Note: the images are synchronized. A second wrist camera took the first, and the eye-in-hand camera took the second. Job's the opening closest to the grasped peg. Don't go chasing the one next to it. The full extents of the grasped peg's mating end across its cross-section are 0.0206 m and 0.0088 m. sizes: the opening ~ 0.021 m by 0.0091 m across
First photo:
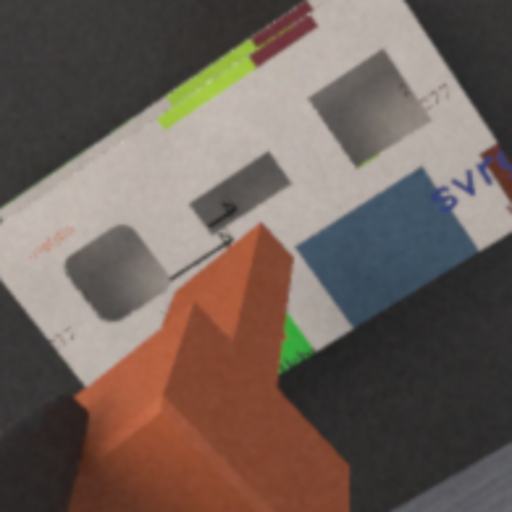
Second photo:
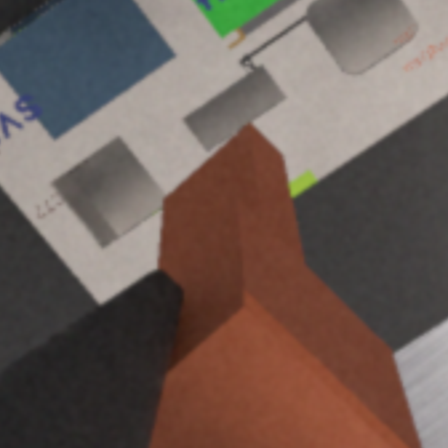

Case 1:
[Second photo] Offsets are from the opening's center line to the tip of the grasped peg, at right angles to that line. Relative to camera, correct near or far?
Far
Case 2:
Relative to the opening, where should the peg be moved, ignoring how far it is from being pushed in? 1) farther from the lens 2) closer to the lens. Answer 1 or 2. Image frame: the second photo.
1
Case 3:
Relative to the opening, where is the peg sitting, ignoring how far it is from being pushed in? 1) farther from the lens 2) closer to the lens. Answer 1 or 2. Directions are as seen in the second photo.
2
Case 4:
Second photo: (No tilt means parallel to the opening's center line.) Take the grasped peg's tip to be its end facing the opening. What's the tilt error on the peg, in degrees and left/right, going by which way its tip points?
3.3° left
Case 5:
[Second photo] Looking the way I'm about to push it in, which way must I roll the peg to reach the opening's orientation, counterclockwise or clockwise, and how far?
Clockwise, 6.9°.
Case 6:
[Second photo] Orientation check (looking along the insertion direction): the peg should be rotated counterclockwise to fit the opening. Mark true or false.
False
